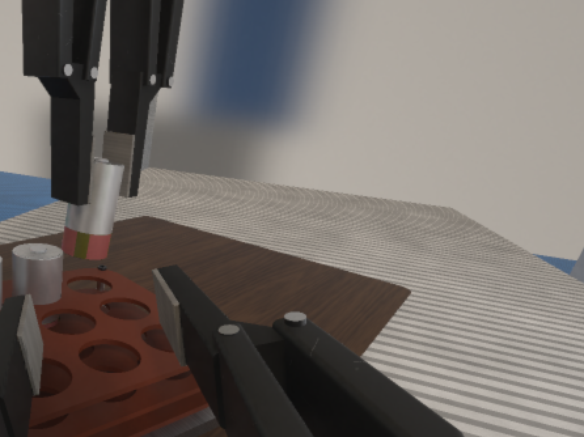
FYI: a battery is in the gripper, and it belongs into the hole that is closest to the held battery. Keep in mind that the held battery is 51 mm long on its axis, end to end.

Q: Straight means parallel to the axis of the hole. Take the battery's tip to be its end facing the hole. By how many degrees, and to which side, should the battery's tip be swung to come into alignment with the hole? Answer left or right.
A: 5 degrees, right
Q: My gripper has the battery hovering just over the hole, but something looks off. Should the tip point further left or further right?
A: Further right.
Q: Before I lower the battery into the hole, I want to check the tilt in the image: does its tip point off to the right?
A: No
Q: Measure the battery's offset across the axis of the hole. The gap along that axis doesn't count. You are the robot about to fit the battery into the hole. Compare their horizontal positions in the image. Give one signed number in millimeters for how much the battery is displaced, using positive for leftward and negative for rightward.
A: +4.4 mm
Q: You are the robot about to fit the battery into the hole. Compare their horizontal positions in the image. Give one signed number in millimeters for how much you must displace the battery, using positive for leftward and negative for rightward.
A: -4.4 mm
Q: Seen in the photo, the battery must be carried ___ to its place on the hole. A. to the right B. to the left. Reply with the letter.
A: A
